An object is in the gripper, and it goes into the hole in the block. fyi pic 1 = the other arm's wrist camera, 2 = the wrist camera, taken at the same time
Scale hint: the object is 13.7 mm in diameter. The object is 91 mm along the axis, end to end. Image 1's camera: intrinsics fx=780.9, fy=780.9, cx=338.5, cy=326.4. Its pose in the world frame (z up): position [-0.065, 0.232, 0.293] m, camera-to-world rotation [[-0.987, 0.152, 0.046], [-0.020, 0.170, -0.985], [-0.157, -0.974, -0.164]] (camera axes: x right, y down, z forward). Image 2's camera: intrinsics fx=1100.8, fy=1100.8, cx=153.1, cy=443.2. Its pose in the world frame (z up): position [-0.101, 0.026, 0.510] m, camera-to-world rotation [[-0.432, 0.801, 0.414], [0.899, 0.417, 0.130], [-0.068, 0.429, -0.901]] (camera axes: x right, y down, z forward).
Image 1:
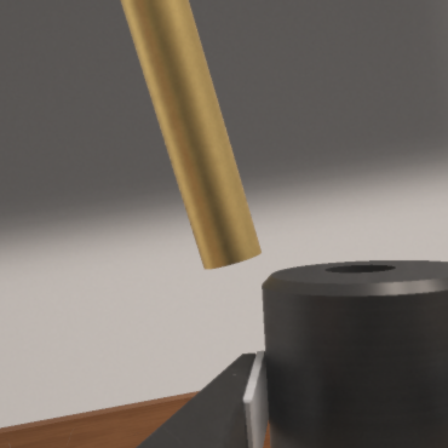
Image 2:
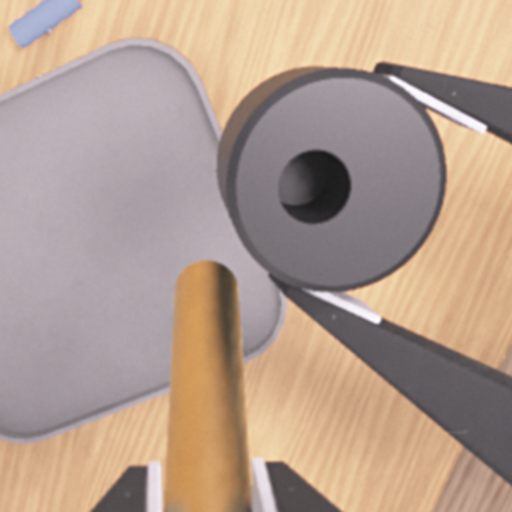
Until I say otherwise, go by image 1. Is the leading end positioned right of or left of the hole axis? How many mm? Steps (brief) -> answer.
Leading end at [233, 260], hole at [360, 268]
Gap along the axis ≈ 1.7 mm
Pushed straight in, it lands at [233, 267]
Its miss has a component of 126.6 px left
Scale that way ≈ 4.51 px/mm
Offset = 126.6 / 4.51 = 28.1 mm
Answer: left, 28.1 mm

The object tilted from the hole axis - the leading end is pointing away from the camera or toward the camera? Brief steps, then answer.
If it were straight, the object would be seen about 85° from end-on
It's seen about 83° from end-on
Its tail end leans 85 - 83 = 2° toward the camera, so its leading end points away from the camera
Answer: away

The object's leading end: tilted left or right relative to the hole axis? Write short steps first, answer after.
Leading end at [233, 260]
50 mm back along its center line: [165, 36]
If it were straight, that would be at [219, 30]
The difference has a component of 52.4 px left
At about 4.67 px/mm, that's 52.4 / 4.67 = 11.2 mm
Its tail end leans asin(11.2 / 50) = 13° that way, so its leading end points right
Answer: right

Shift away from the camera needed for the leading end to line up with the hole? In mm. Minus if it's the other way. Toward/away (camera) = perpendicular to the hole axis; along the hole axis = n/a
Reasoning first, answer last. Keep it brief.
Leading end at [233, 260], hole at [360, 268]
Gap along the axis ≈ 1.7 mm
Pushed straight in, it lands at [233, 267]
Its miss has a component of 6.1 px away from the camera
Scale that way ≈ 0.47 px/mm
Offset = 6.1 / 0.47 = 13.0 mm
Answer: -13.0
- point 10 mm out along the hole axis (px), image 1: [358, 221]
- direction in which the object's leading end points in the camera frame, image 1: [0.26, 0.94, 0.24]
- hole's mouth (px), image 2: [314, 187]
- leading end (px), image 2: [206, 289]
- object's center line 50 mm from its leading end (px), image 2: [207, 409]
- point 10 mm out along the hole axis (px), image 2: [321, 192]
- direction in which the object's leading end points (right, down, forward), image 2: [0.04, -0.54, 0.84]
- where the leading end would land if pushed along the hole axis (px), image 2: [206, 288]
